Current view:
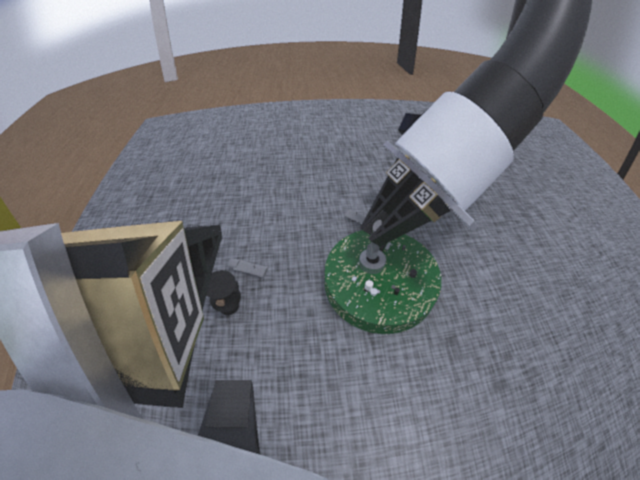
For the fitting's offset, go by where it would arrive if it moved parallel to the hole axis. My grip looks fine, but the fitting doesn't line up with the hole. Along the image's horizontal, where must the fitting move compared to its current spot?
To the right of it.

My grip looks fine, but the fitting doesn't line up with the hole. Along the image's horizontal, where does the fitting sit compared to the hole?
To the left of it.

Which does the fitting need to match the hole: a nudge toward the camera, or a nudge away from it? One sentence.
It needs a nudge toward the camera.

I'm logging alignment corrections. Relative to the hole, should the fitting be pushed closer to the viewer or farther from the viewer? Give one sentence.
It should be pushed closer to the viewer.

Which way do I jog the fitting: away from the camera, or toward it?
toward
